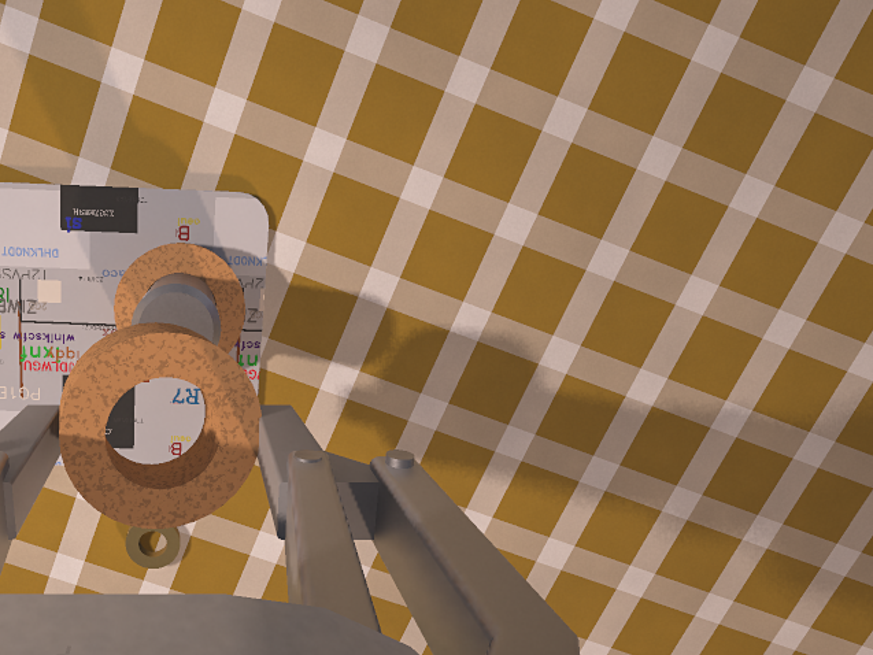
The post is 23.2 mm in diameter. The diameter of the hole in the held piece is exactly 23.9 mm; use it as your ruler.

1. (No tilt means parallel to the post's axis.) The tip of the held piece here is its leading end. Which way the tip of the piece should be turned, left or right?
It should be turned to the right.

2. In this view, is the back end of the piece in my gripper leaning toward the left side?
No

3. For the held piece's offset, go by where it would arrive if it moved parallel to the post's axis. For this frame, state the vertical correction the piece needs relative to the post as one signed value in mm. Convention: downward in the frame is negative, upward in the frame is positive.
+16 mm
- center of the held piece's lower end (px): x=153, y=414
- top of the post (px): x=175, y=330
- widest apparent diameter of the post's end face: 75 px
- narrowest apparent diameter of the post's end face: 74 px
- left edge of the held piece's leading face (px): x=59, y=419
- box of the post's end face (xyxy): [138, 292, 213, 367]
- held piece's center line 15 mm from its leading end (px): x=163, y=434
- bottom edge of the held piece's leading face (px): x=155, y=500
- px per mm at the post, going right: 3.9

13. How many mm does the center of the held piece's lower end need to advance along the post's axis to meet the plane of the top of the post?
Hard to tell from nearly end-on: about 18 to 36 mm. A look from the side would help.
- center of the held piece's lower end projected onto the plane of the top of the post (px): x=159, y=390
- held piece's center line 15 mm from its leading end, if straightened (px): x=149, y=434
